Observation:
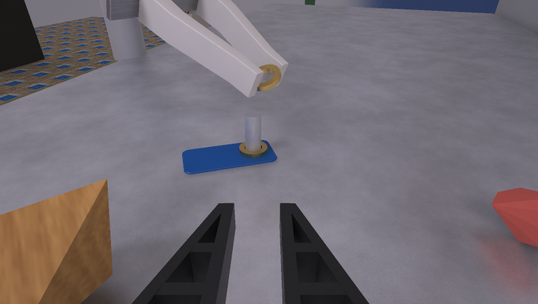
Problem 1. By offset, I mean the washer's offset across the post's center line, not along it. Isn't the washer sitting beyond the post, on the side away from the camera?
No

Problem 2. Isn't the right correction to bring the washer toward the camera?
No

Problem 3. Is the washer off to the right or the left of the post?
It's off to the right.

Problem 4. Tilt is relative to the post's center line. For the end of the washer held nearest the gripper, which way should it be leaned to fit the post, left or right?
right

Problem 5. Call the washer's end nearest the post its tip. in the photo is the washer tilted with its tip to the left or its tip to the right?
right

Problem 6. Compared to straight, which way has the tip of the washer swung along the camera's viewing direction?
Away from the camera

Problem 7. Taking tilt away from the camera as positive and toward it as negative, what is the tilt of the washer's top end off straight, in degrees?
-21.9°
